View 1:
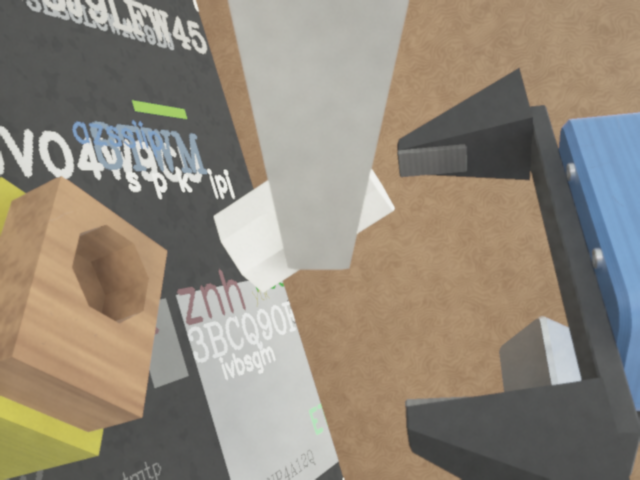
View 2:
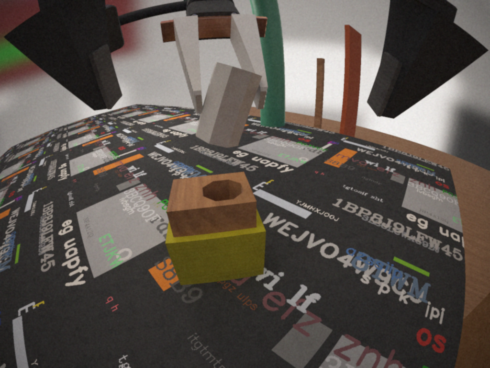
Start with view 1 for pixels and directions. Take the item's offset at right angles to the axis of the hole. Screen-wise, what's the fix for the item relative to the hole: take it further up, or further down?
Take it further up on the screen.
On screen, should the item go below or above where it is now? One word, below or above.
above
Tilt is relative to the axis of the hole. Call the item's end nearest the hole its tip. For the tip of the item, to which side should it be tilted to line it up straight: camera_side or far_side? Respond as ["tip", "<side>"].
["tip", "far_side"]
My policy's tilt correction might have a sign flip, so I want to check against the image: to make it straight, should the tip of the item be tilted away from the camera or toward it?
The tip should be tilted away from the camera.
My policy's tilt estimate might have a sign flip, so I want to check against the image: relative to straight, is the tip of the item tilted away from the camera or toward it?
The tip is tilted toward the camera.
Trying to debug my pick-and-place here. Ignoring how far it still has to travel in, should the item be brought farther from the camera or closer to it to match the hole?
Closer
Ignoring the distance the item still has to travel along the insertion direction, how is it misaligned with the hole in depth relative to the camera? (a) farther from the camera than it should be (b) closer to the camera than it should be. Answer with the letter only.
a
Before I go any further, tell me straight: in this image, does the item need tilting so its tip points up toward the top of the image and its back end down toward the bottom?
Yes
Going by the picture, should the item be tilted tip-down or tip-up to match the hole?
tip-up
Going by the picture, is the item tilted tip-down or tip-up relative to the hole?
tip-down
